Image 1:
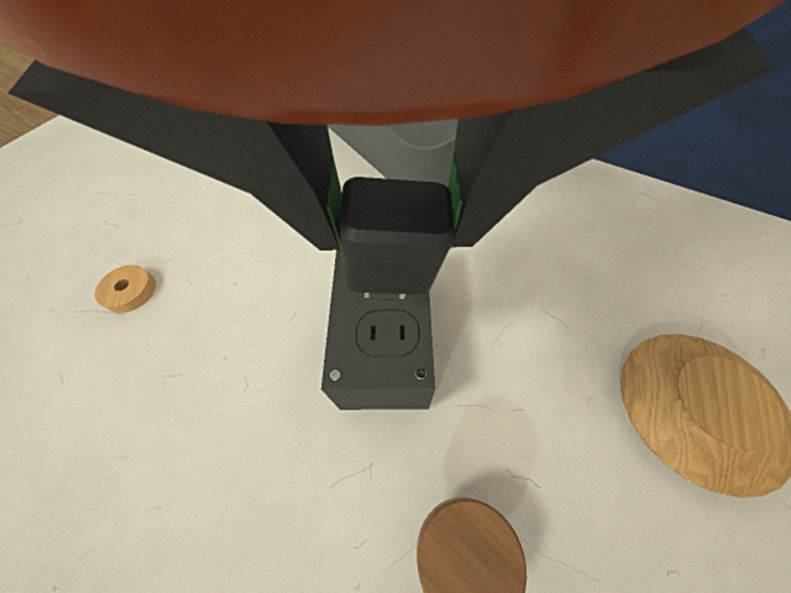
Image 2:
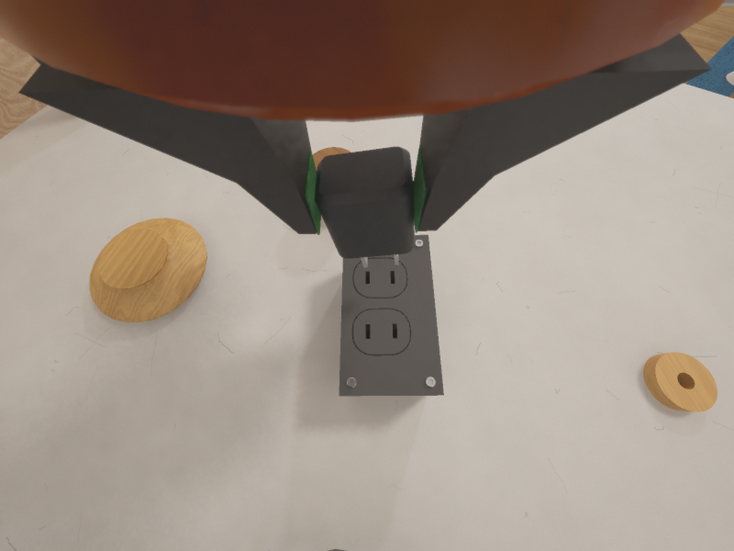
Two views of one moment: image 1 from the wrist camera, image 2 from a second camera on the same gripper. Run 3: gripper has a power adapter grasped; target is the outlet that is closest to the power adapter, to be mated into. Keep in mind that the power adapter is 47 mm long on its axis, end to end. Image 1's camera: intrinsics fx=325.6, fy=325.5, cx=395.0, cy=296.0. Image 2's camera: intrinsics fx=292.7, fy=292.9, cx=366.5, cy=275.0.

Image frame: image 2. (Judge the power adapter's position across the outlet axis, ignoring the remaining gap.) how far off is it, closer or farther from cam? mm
closer, 3.9 mm

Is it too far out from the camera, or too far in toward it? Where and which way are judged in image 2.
Too far in toward the camera, 3.9 mm.

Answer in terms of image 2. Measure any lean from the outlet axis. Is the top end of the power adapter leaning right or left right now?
Left

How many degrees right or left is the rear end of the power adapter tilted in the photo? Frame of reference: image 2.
8° left.

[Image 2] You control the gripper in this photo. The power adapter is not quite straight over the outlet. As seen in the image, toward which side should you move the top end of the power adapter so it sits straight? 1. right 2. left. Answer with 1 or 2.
1

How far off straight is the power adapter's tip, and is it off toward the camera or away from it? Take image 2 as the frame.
5°, toward the camera
